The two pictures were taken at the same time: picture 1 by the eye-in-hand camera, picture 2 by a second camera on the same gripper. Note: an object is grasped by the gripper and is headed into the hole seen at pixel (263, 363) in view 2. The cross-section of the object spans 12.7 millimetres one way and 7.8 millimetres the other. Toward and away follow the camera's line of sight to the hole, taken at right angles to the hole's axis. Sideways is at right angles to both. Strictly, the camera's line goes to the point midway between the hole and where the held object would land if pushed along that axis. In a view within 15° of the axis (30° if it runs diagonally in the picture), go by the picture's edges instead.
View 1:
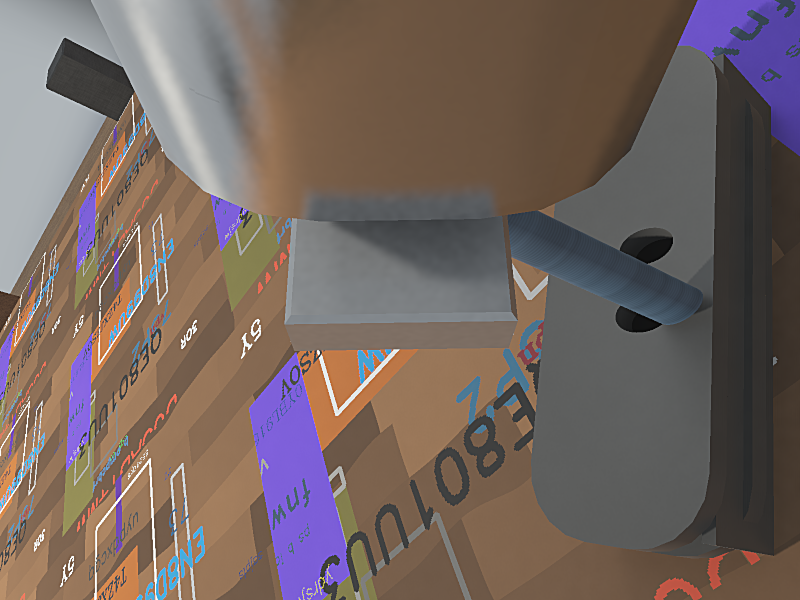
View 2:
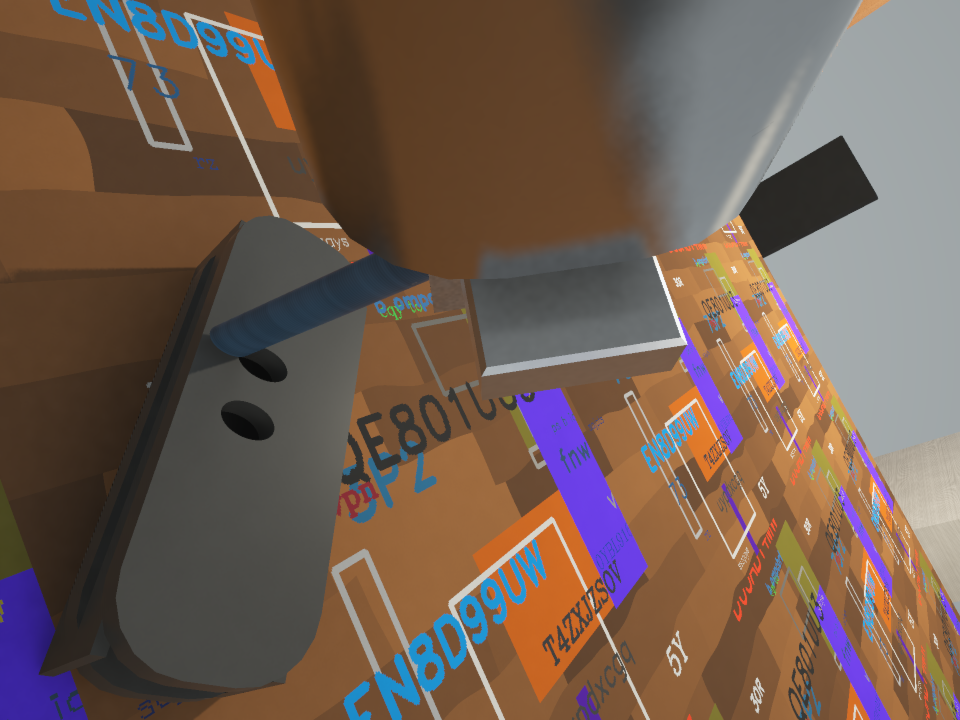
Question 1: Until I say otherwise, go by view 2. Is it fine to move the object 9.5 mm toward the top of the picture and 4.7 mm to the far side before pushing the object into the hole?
Not yet. That move goes the wrong way. Swing the object's back end 12° toward the top of the picture and 3° to the near side, pivoting on its leading end. Turn it 14° clockwise, as seen from its back end. Move the object 9.5 mm toward the bottom of the picture and 4.7 mm to the far side. Then push it straight in.
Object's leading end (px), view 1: (679, 306)
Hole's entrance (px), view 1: (642, 313)
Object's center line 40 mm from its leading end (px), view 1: (545, 244)
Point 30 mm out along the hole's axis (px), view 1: (568, 273)
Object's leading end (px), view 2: (231, 341)
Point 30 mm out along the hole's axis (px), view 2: (329, 312)
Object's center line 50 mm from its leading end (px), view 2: (383, 274)
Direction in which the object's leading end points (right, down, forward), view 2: [-0.84, 0.28, 0.46]
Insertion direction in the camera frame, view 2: [-0.72, 0.42, 0.55]
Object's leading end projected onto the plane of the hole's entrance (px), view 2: (226, 345)
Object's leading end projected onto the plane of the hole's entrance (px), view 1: (684, 309)
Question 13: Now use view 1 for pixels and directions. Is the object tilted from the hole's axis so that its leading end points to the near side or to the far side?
Near side
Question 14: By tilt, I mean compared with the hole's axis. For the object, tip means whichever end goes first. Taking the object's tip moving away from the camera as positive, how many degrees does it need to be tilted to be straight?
11°
